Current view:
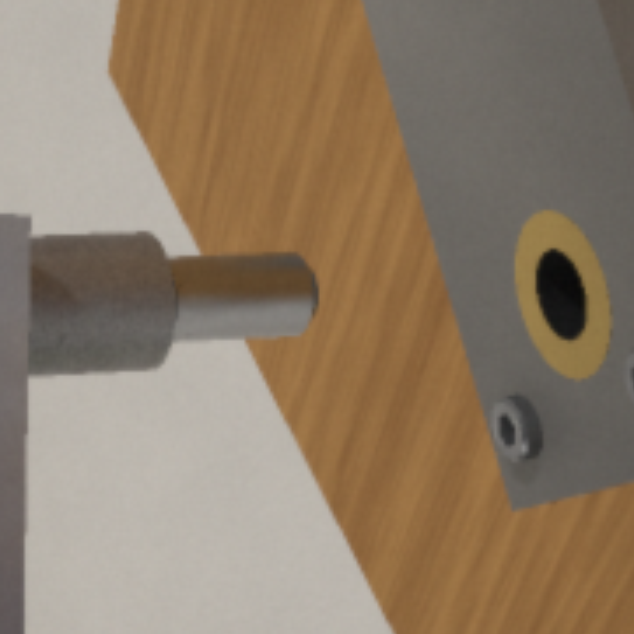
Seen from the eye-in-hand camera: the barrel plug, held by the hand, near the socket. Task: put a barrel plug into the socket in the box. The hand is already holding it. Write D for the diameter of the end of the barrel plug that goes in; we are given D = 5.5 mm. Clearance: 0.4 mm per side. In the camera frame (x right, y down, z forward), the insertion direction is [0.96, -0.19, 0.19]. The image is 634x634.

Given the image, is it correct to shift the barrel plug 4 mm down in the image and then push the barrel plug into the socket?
No. Swing the barrel plug's tail end 8.2 deg down in the image and 4.3 deg away from the camera, pivoting on its tip. Then make that move, and guide it straight in.
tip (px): (305, 293)
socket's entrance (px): (561, 294)
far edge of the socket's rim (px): (538, 299)
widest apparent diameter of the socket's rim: 94 px
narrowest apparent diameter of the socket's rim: 48 px
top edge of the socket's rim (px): (550, 249)
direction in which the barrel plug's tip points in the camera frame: [0.97, -0.04, 0.25]
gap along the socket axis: 18 mm
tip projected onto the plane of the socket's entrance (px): (550, 242)
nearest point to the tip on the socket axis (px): (316, 347)
